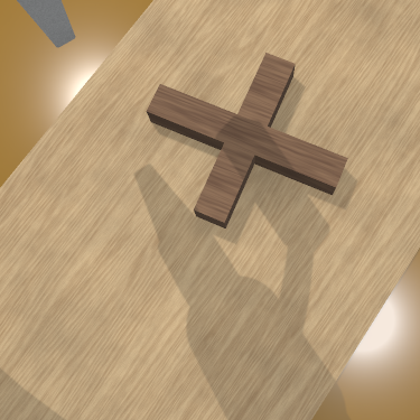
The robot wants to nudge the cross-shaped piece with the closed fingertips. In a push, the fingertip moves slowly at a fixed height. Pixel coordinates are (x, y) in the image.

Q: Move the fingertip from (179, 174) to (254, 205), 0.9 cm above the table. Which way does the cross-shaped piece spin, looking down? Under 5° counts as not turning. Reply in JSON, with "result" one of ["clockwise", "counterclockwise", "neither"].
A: {"result": "counterclockwise"}
